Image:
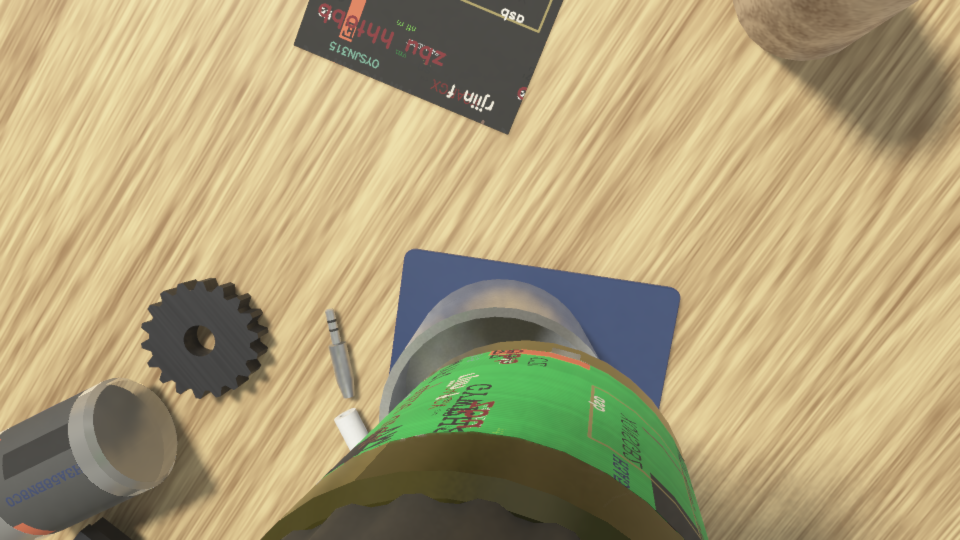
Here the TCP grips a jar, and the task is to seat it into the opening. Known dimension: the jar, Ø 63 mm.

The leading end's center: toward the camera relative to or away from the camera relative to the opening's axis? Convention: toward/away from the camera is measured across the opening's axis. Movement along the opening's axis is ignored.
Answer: toward
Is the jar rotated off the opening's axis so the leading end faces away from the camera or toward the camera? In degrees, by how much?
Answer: away, 1°
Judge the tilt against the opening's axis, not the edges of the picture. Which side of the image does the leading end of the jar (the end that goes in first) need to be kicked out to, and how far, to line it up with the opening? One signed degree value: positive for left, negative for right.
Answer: 9°
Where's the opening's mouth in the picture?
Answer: (497, 425)
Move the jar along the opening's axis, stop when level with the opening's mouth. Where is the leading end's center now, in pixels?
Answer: (524, 406)
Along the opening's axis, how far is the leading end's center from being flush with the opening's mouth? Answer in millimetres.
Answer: 46.6 mm
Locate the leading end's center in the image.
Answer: (531, 485)
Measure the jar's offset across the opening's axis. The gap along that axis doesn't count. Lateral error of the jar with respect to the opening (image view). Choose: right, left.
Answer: Right
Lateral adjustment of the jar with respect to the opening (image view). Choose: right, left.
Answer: Left
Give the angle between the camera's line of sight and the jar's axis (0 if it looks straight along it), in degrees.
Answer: 27°
